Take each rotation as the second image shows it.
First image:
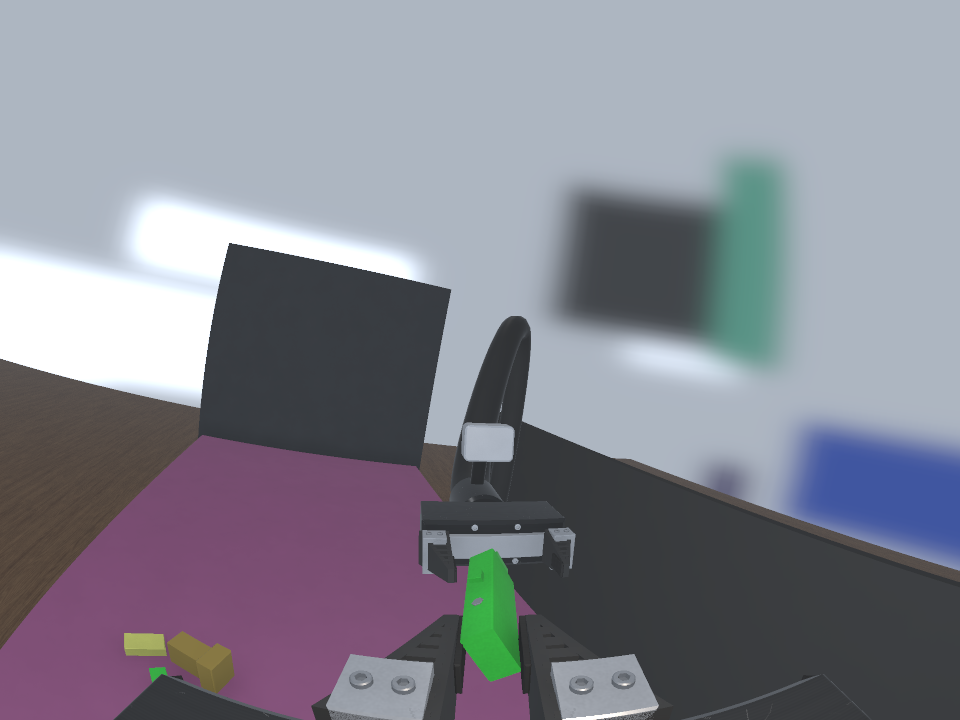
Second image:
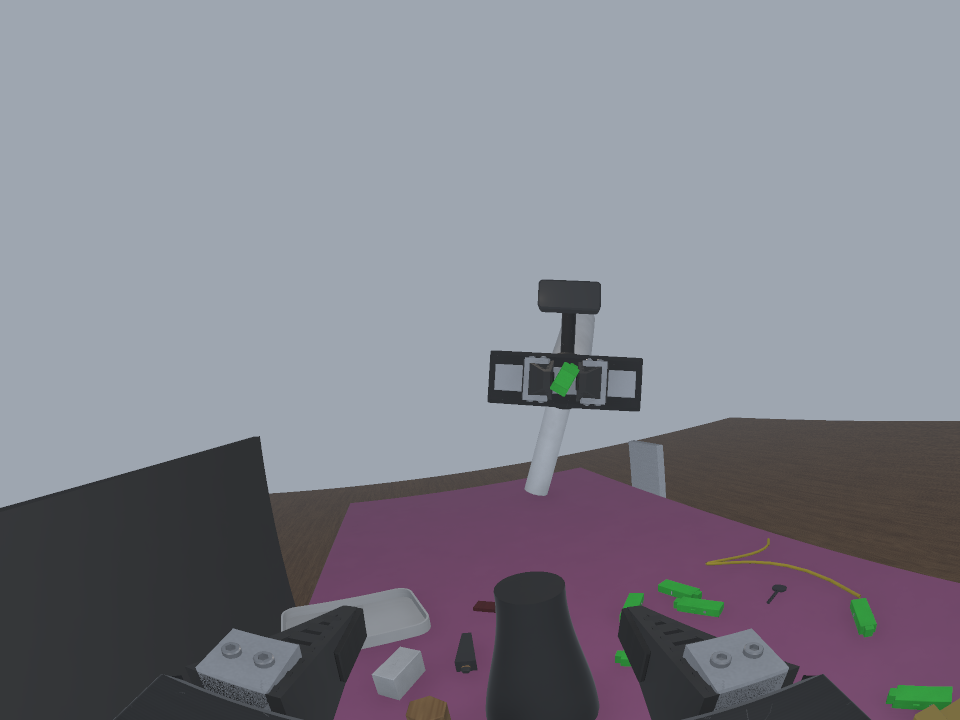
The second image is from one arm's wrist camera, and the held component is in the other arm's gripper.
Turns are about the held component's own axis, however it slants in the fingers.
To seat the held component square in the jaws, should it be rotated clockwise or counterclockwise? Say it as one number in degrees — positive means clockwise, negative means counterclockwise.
-27
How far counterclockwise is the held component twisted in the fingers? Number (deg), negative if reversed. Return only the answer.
-27
